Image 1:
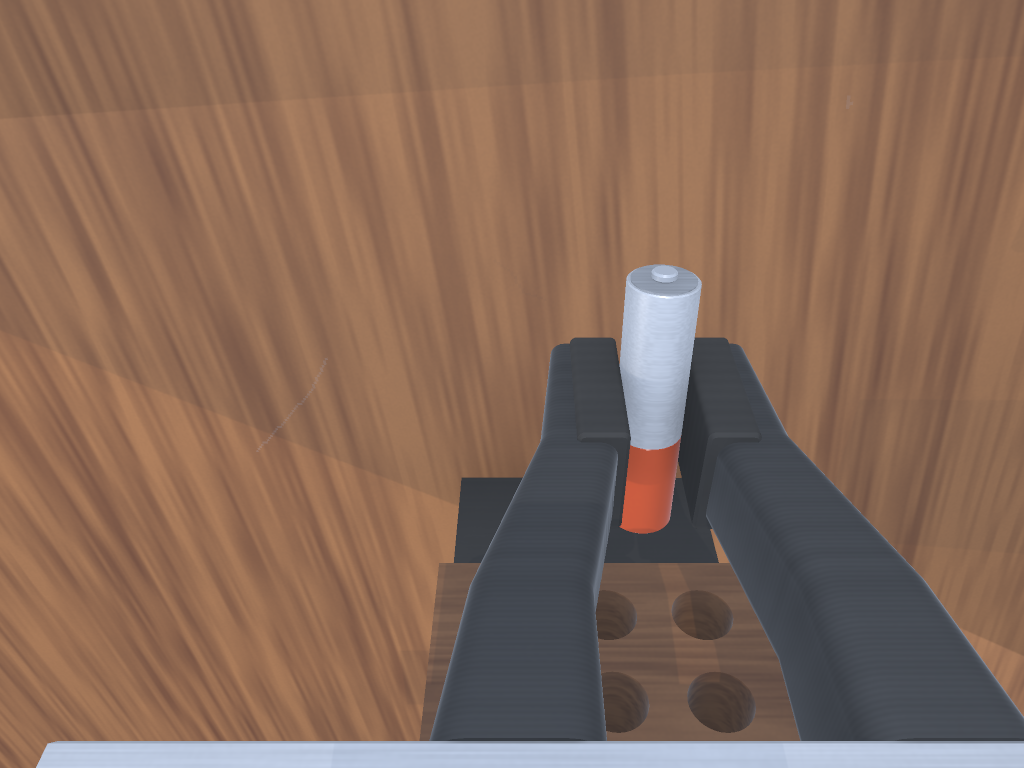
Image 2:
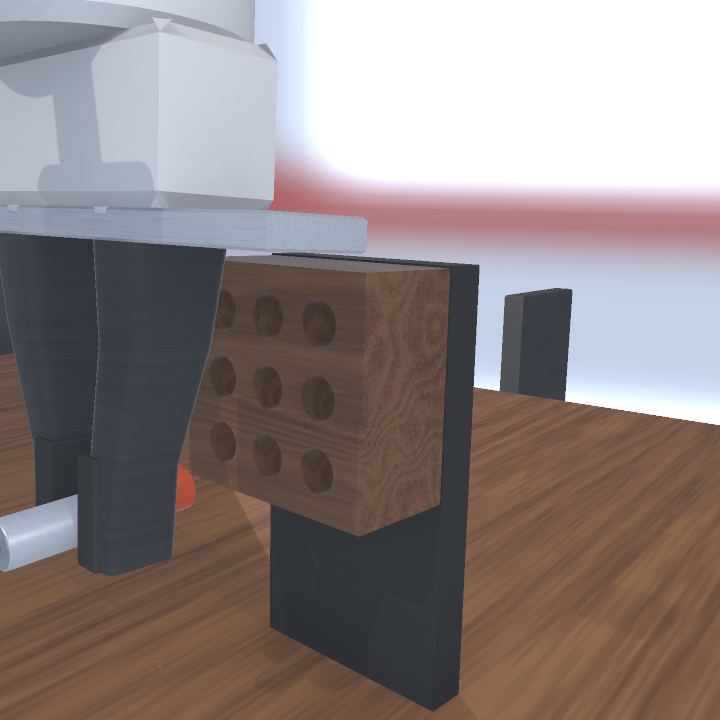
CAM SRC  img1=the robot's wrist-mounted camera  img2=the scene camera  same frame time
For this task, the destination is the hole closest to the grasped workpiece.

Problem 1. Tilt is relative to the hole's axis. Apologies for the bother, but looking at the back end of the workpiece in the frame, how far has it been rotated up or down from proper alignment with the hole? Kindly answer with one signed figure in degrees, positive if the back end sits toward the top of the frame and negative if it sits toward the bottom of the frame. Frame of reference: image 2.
-2.6°

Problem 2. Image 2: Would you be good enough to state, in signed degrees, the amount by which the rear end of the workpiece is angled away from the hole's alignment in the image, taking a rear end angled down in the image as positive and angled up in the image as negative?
+2.6°

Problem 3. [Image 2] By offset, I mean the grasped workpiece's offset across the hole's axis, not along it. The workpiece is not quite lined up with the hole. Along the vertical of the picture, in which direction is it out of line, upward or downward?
Downward

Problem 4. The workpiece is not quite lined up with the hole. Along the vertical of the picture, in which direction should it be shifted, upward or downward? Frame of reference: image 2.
Upward

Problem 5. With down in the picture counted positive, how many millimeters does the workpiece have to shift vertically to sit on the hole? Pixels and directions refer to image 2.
-1.9 mm

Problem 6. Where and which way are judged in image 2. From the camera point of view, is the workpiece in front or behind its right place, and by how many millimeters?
Behind, 5.6 mm

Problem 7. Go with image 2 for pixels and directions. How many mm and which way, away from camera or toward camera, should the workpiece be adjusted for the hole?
5.6 mm toward the camera.

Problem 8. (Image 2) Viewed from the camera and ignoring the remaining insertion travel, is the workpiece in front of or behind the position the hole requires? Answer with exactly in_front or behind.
behind
